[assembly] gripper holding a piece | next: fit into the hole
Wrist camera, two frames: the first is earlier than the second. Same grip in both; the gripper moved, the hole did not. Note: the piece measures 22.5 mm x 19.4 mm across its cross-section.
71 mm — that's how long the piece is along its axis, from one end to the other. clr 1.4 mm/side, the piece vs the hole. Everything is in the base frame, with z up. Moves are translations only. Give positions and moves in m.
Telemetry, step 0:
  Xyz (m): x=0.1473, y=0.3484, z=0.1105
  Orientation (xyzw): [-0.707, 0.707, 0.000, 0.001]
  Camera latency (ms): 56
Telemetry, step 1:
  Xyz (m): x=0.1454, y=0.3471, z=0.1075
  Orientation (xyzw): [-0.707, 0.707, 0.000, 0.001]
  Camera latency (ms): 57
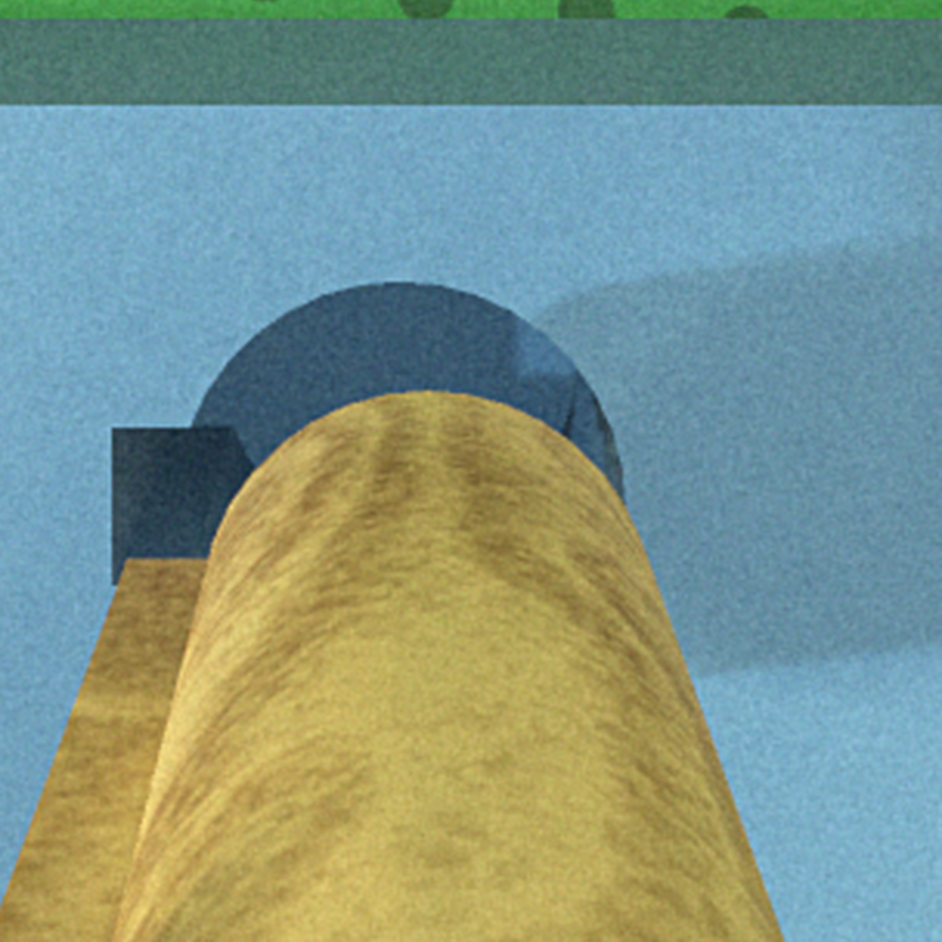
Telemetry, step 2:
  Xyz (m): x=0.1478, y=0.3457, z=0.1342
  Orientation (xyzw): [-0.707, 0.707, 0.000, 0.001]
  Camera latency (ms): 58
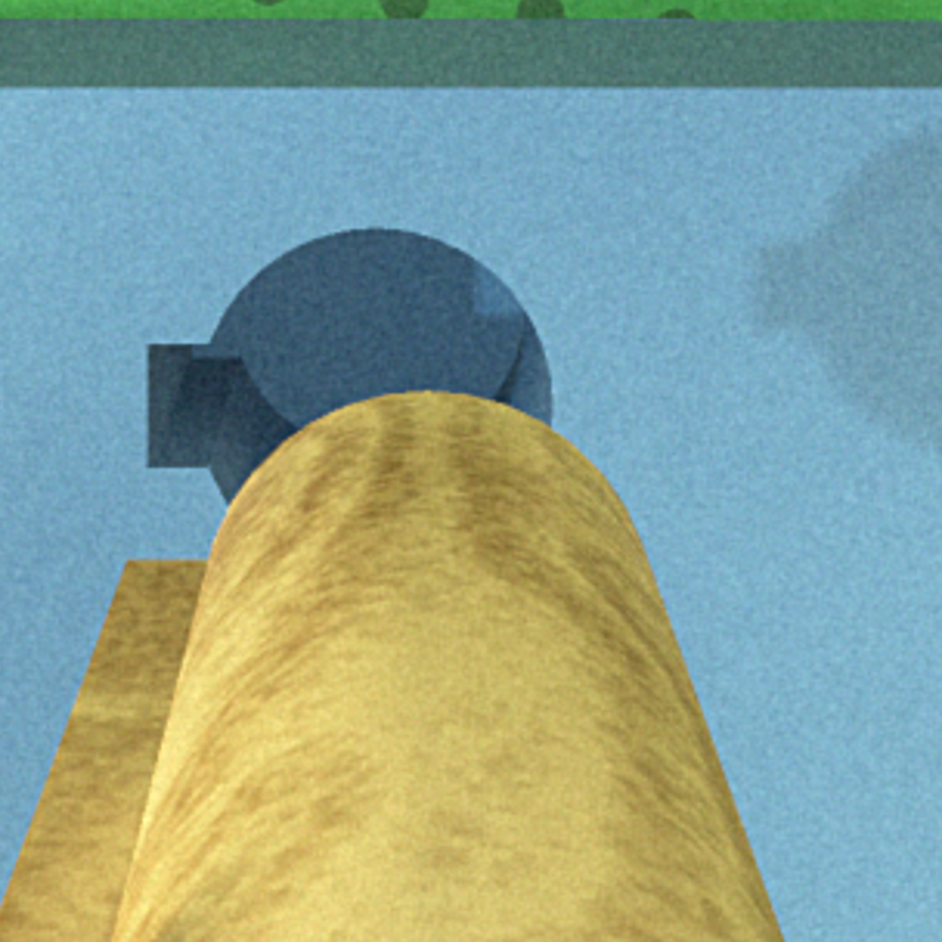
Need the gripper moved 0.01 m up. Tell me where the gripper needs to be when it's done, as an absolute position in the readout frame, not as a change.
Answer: x=0.1478, y=0.3457, z=0.1442
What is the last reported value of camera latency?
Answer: 58 ms
